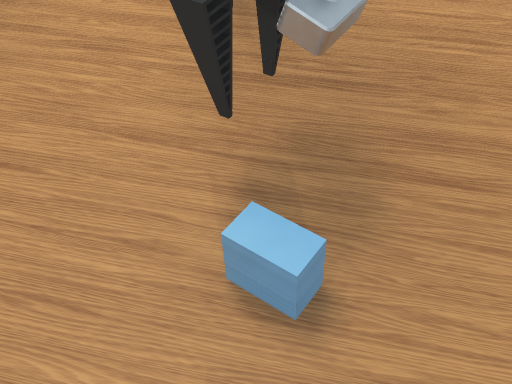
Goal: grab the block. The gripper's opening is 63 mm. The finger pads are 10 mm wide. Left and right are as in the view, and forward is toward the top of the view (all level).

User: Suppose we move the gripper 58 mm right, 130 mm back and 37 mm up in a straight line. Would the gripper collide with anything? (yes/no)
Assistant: no
